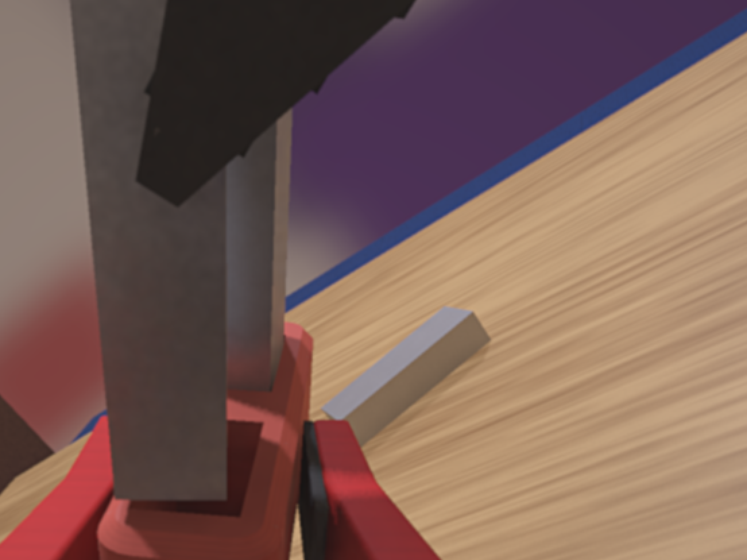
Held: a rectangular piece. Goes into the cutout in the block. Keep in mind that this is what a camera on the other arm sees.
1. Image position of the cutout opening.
(202,461)

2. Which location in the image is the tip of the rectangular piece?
(176,448)

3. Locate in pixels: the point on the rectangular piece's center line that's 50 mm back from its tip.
(160,25)

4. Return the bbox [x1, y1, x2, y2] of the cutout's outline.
[128, 415, 264, 517]

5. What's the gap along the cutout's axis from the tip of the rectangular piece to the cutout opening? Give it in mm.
3 mm

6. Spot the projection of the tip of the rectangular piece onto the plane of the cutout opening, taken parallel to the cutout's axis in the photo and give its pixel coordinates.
(177,466)

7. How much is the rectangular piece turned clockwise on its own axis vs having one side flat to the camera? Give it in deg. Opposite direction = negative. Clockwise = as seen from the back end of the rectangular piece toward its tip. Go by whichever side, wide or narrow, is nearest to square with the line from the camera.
4.4

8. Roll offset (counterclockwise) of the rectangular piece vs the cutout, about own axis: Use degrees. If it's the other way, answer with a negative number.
8.8

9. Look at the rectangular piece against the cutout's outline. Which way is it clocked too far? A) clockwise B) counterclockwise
B

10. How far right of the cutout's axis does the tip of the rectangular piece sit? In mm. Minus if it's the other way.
-4

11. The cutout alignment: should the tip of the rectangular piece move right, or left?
right

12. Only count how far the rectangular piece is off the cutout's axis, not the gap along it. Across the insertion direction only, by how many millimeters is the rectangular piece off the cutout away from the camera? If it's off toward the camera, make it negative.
-1 mm
